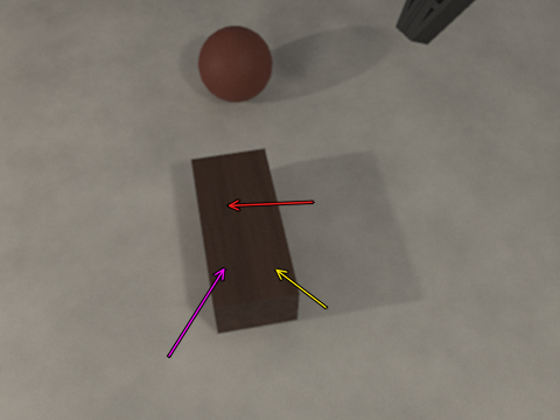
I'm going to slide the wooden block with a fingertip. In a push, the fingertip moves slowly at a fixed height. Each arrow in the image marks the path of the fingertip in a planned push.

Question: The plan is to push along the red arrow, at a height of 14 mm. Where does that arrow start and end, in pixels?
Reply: From [312, 202] to [229, 205]

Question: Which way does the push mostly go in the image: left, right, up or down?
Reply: left

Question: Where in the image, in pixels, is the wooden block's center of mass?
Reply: [242, 237]

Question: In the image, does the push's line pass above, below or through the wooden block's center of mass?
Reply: Above it

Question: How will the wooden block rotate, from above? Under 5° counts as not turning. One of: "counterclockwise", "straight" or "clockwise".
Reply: counterclockwise
